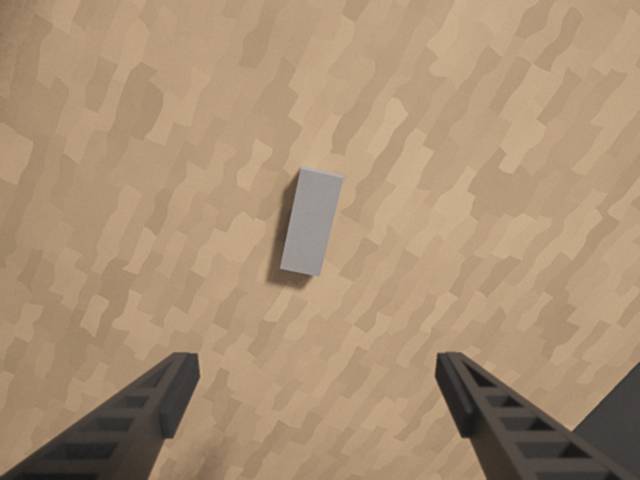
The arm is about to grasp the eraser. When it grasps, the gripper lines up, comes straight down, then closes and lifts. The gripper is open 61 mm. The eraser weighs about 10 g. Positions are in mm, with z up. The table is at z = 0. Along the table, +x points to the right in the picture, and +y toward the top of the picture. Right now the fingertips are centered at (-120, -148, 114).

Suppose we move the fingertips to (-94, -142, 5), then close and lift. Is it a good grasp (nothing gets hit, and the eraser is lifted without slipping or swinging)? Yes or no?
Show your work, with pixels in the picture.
Open fingertips: (308, 227) and (425, 227)
Their height above the table: 5 mm
Way in: a finger hits the eraser at (306, 224).
Answer: No

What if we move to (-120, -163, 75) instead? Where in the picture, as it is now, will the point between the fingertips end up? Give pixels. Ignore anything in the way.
(317, 334)

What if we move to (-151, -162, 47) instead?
(245, 298)

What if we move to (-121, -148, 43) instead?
(314, 264)

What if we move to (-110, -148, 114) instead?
(356, 364)

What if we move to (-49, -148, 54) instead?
(492, 273)

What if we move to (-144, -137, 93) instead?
(238, 290)

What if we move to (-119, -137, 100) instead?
(321, 301)
